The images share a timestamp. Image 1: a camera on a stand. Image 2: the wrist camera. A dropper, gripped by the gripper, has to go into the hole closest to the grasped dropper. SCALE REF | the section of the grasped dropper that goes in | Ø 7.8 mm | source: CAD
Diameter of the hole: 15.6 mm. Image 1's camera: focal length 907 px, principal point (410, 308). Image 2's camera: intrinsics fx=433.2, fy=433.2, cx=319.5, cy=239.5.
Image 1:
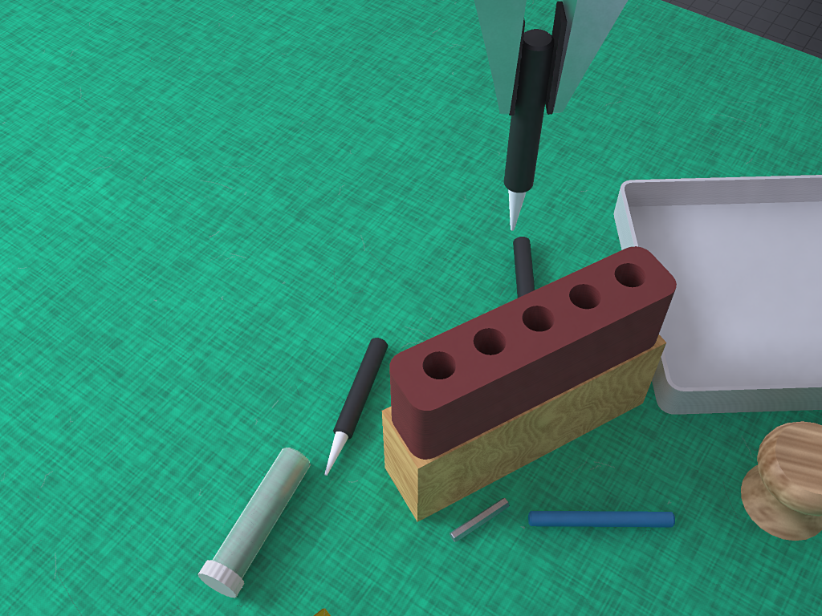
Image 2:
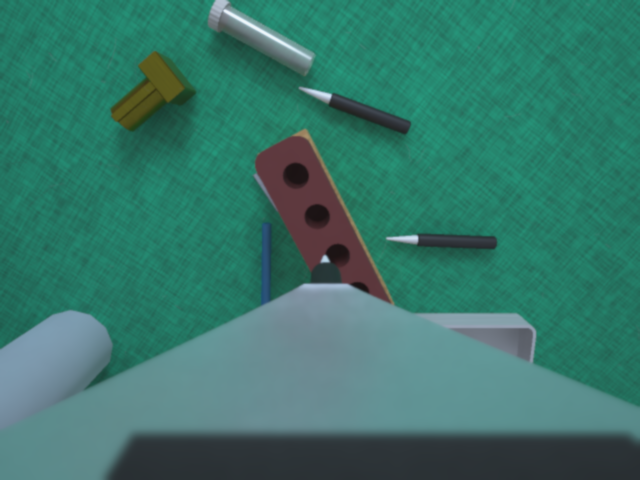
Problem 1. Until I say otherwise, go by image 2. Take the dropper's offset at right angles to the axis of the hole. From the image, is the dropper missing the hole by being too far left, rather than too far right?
No
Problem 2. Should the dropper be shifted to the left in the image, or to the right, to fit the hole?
It should be shifted to the left.
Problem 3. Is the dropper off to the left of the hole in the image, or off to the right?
It's off to the right.
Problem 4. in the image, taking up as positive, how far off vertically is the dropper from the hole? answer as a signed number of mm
-4.6 mm
